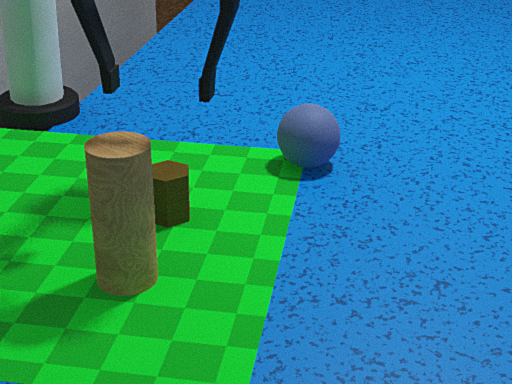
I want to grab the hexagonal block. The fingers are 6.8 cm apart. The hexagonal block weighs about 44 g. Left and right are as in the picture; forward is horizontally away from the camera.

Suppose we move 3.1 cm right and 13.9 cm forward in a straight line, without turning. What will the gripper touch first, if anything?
Nothing
